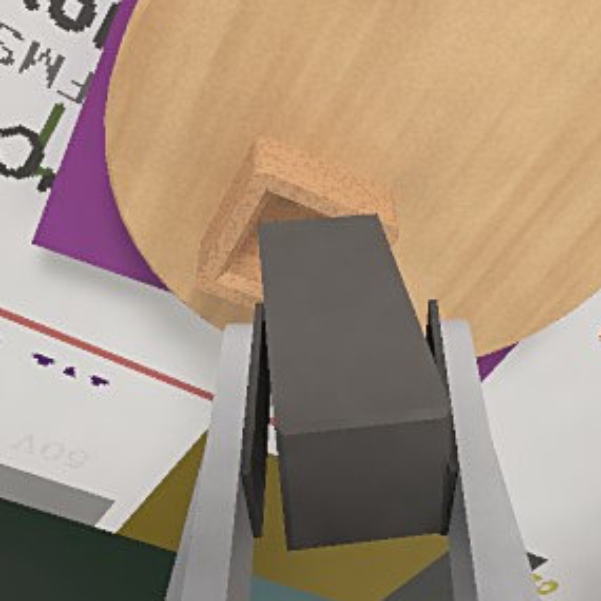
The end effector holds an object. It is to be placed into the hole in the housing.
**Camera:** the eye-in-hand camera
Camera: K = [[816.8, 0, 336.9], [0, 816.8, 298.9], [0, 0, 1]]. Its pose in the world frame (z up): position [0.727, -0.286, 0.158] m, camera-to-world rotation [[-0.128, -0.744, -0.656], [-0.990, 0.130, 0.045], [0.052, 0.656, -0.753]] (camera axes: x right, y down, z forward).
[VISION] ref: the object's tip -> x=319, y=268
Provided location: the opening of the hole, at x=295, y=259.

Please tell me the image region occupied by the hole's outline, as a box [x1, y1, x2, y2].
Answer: [226, 200, 367, 311]
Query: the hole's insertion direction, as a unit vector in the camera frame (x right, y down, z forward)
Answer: [-0.05, -0.66, 0.75]
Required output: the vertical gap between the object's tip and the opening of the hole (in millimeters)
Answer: 21.7
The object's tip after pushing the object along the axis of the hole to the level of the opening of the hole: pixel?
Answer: x=315, y=192
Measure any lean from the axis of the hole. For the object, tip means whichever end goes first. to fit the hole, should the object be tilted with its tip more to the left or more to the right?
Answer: right
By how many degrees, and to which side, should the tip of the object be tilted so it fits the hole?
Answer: 4.1° to the right
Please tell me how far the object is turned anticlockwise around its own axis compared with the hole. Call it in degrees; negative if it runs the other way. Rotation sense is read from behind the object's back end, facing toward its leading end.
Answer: 29.7
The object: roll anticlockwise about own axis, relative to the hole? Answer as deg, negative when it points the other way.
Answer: 29.7
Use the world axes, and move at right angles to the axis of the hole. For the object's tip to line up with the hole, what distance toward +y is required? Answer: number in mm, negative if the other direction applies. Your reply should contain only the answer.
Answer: 5.9
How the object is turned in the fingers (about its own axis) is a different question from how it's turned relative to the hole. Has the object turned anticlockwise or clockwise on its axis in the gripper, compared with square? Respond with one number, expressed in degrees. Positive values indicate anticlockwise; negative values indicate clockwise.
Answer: 1.0
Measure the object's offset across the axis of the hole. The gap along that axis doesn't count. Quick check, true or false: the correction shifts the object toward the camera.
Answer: False
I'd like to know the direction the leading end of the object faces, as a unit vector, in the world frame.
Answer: [-0.16, 0.09, -0.98]
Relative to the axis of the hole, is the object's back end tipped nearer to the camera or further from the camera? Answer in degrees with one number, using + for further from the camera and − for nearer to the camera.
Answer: -10.1
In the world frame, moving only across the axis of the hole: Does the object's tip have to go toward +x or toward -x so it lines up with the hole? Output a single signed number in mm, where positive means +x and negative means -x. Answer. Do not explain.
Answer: -14.4
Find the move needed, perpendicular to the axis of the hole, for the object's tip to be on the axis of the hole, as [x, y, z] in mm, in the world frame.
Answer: [-14.4, 5.9, 0.0]
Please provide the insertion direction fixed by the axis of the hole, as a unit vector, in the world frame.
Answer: [0.00, 0.00, -1.00]
